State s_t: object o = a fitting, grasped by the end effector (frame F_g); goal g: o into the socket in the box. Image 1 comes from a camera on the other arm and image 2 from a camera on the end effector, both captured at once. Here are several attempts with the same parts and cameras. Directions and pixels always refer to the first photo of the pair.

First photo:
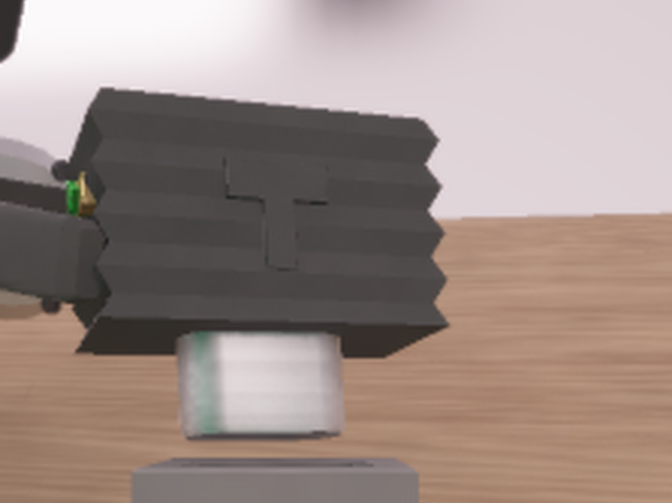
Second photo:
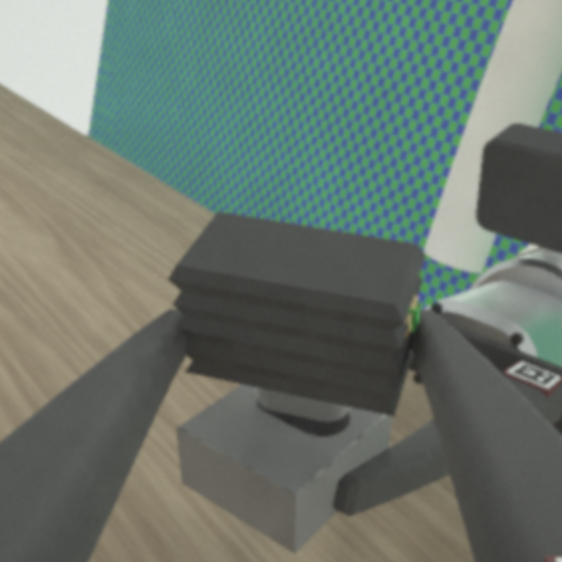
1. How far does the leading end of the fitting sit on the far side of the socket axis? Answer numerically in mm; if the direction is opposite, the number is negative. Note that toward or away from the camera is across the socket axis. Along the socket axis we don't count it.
1.5
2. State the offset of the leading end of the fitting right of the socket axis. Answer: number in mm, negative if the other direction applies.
-1.8
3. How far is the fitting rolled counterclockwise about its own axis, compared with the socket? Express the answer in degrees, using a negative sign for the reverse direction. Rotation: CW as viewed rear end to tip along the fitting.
21
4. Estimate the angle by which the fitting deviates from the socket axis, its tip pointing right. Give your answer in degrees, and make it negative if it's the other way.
3
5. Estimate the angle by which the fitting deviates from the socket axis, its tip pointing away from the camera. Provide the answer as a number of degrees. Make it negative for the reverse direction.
-8
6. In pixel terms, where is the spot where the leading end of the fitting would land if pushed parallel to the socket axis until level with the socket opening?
[264, 463]

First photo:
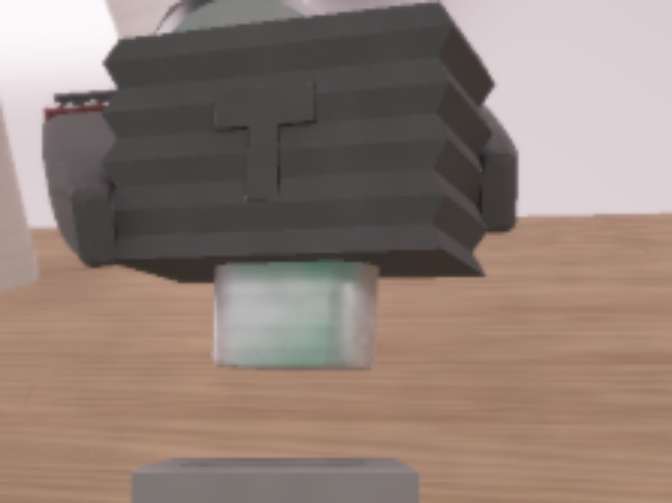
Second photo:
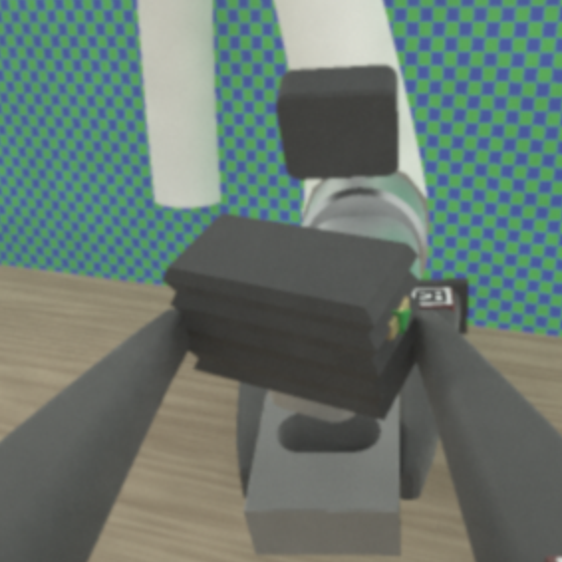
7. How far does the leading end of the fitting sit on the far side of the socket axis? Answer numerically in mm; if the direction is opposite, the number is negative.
1.7
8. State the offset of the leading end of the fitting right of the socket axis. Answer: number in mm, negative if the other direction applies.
2.2
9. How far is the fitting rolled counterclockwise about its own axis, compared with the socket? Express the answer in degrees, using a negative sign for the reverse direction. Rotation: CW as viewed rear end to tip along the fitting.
-22
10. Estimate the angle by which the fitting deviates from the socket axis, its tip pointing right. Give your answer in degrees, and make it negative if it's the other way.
-2
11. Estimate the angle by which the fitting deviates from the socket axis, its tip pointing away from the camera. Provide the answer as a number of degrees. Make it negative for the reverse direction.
-1
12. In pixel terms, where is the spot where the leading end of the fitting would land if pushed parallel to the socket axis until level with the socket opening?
[293, 463]

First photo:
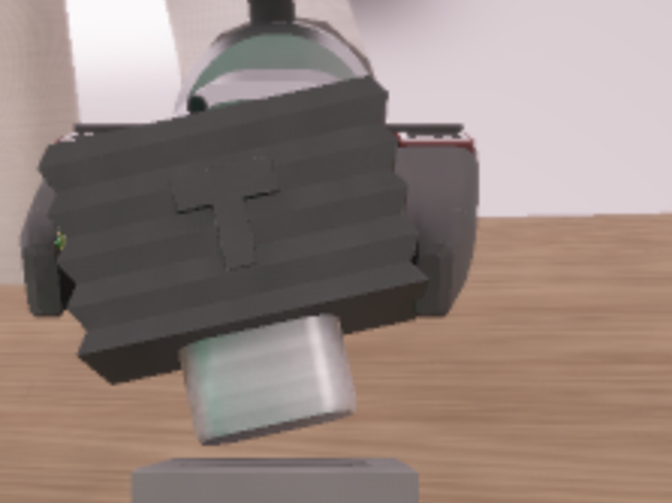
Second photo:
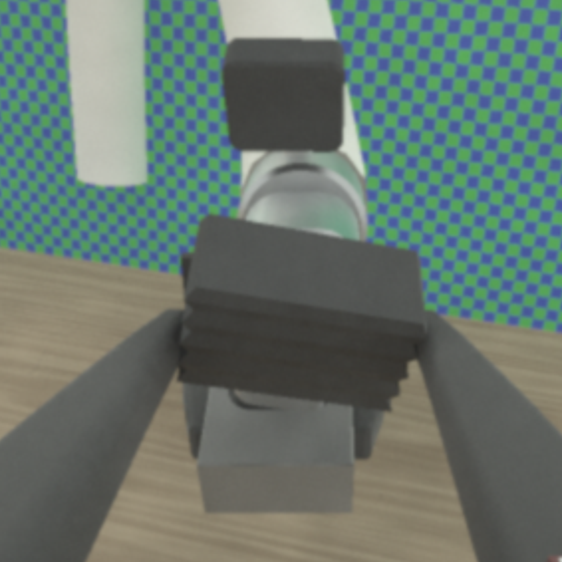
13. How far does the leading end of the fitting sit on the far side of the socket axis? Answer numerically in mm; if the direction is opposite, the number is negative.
5.4
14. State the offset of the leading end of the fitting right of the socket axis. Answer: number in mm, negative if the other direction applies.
0.1
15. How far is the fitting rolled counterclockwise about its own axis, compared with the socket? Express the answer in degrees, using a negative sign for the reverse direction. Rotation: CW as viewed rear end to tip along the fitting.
0
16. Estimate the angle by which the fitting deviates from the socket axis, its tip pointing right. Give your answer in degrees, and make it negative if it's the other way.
12
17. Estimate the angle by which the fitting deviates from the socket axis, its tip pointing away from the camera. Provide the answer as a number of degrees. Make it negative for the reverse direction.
-9
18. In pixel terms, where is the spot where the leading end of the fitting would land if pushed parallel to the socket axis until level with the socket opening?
[278, 462]
